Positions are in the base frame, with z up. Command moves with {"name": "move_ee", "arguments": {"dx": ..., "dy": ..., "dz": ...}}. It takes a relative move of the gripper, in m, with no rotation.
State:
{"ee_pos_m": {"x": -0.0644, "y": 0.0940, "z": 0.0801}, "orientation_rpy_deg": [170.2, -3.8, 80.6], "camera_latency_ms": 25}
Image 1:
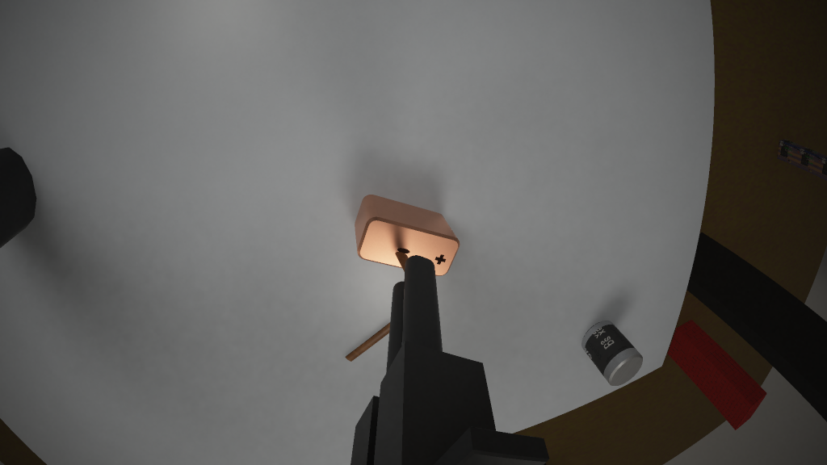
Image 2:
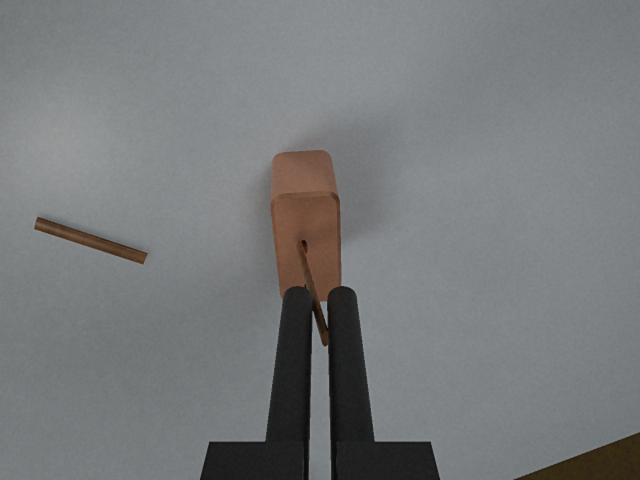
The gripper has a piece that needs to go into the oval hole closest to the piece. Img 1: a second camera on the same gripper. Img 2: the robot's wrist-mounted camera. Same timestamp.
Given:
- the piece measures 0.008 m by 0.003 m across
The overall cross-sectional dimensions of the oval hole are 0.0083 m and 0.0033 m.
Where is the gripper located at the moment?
{"x": -0.0644, "y": 0.0940, "z": 0.0801}
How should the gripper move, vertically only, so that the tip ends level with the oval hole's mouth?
{"name": "move_ee", "arguments": {"dx": 0.0000, "dy": 0.0000, "dz": -0.0022}}
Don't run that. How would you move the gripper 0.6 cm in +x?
{"name": "move_ee", "arguments": {"dx": 0.0060, "dy": 0.0000, "dz": 0.0000}}
